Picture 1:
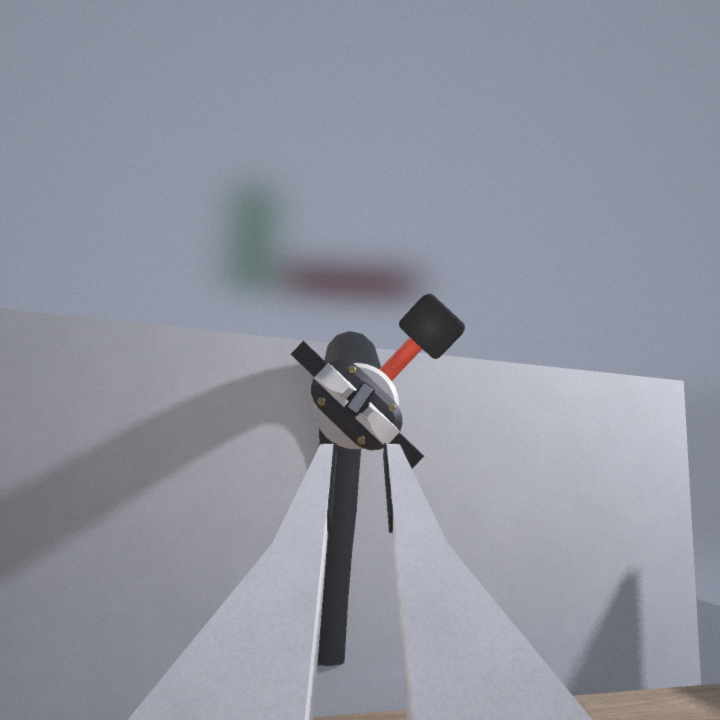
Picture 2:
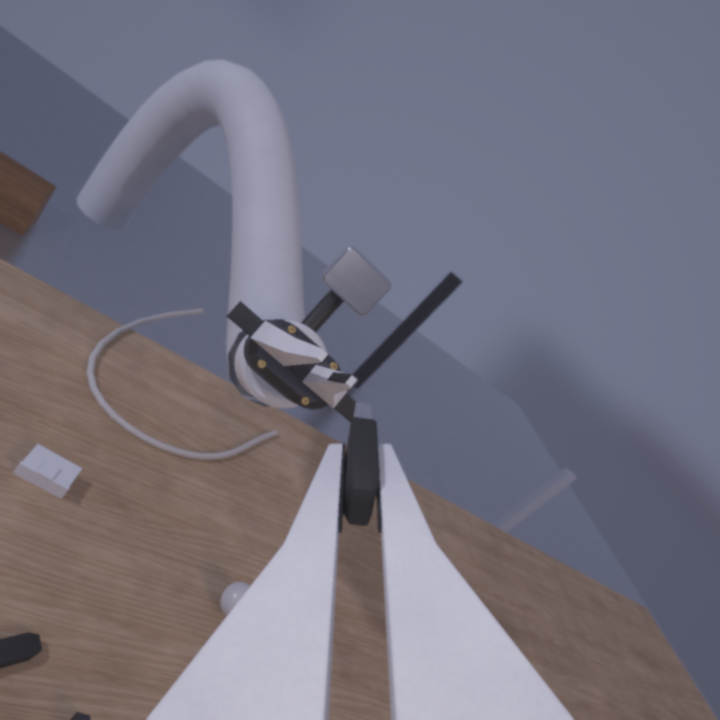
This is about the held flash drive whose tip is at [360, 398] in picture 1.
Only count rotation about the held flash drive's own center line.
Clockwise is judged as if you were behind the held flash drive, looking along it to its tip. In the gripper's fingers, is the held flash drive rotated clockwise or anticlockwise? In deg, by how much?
Clockwise, 8°

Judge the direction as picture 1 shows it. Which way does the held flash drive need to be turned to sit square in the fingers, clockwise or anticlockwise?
Clockwise

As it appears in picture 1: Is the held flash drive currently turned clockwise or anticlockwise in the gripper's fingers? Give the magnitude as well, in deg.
Anticlockwise, 8°
